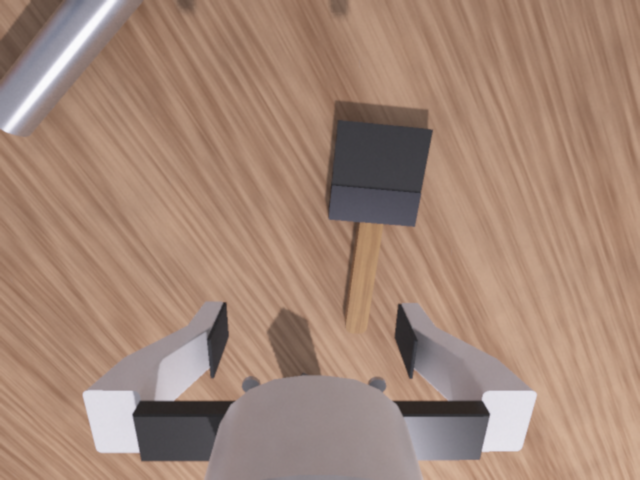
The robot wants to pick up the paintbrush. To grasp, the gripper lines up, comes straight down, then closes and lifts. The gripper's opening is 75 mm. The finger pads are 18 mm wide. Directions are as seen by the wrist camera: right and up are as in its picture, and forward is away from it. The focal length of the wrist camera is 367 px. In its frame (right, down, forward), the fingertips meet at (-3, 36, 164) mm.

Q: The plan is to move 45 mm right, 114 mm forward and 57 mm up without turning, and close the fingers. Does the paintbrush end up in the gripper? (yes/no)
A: yes

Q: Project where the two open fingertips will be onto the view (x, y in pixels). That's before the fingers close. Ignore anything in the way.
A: (325, 211) and (423, 212)

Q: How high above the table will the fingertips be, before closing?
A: 8 mm

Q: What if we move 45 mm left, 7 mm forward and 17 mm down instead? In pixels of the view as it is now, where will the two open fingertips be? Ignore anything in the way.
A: (133, 353) and (296, 354)

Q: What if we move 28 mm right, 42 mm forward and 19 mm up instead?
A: (297, 269) and (430, 271)

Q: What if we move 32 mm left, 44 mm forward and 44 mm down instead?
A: (190, 381) and (323, 381)
